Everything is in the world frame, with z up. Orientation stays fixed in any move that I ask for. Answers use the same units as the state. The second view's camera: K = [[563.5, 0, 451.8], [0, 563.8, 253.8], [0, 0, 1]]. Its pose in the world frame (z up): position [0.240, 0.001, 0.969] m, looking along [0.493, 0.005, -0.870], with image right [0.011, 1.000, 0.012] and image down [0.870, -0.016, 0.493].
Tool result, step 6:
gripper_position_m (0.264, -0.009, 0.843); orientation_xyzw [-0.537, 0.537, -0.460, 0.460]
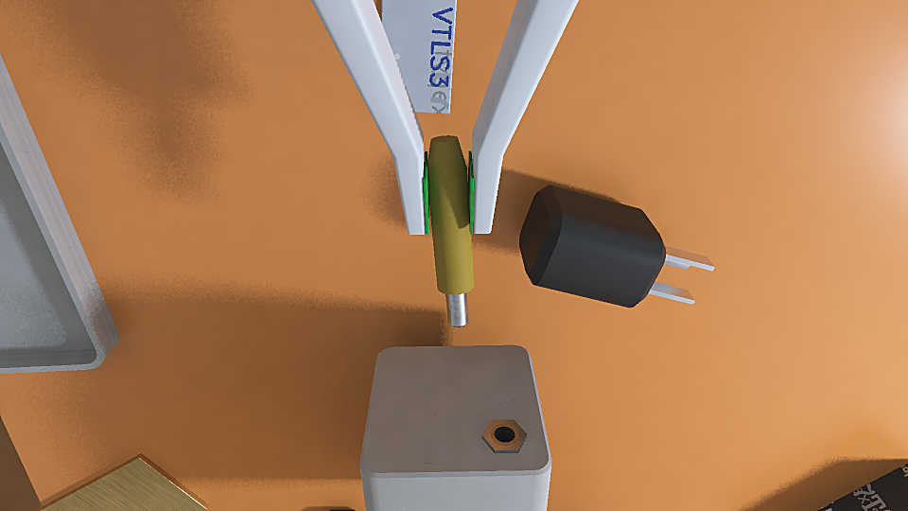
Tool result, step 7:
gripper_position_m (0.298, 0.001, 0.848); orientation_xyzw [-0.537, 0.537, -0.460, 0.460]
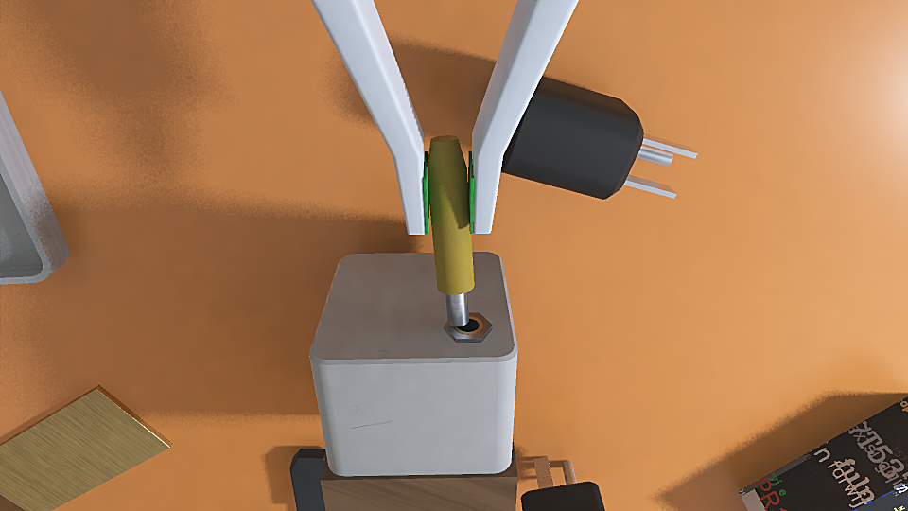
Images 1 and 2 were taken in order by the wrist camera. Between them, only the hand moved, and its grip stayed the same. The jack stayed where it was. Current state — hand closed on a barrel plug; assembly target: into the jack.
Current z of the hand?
0.848

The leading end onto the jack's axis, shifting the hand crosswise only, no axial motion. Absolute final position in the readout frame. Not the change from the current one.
(0.298, 0.003, 0.848)
